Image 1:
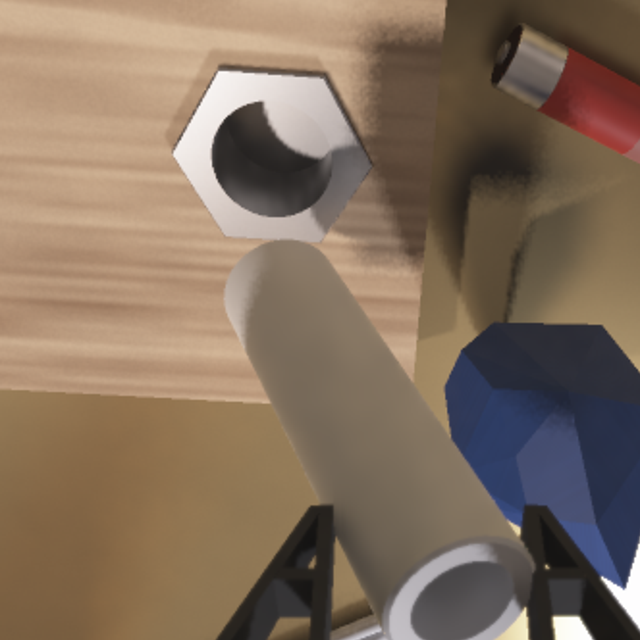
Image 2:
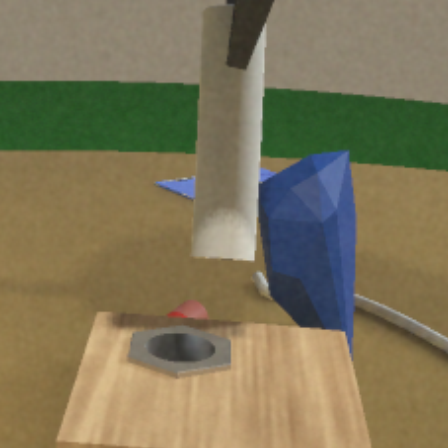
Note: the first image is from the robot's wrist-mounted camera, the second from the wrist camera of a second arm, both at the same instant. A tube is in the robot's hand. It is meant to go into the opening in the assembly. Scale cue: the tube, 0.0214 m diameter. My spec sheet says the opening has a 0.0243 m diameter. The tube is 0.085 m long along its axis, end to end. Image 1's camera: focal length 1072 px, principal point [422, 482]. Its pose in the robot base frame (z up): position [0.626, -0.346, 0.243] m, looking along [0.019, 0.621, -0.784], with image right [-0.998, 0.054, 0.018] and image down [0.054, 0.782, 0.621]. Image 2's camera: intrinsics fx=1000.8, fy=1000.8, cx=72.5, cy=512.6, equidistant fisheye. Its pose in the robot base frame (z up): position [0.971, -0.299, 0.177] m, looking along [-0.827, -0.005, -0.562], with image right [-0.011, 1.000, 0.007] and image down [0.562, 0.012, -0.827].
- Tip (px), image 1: [281, 292]
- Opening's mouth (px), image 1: [272, 161]
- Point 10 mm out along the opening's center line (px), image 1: [267, 180]
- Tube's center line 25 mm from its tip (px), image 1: [321, 361]
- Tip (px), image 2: [222, 258]
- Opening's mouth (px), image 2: [180, 347]
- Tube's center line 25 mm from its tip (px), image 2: [226, 185]
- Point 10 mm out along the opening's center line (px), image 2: [182, 320]
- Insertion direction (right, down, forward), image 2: [-0.01, 0.83, 0.56]
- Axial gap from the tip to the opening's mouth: 32.0 mm
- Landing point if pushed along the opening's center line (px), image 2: [216, 344]
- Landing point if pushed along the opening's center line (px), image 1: [294, 219]
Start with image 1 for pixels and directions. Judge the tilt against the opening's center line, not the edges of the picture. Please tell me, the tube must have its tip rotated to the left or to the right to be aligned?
To the right.
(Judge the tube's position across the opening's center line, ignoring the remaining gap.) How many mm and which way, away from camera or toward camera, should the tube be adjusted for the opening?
11.1 mm toward the camera.
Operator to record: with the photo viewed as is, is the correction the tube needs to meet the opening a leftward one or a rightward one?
Leftward
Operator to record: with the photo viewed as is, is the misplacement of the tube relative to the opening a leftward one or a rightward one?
Rightward
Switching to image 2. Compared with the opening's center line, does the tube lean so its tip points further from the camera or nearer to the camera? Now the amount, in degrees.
20 degrees nearer
